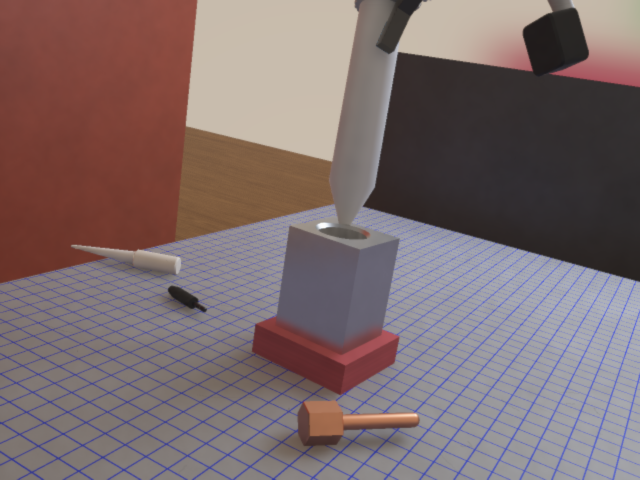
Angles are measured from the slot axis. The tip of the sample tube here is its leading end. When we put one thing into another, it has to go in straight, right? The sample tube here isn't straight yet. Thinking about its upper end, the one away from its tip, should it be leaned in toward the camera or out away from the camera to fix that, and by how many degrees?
In toward the camera, 20 degrees.

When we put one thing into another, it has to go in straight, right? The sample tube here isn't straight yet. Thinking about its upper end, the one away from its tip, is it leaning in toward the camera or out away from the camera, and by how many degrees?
Out away from the camera, 20 degrees.
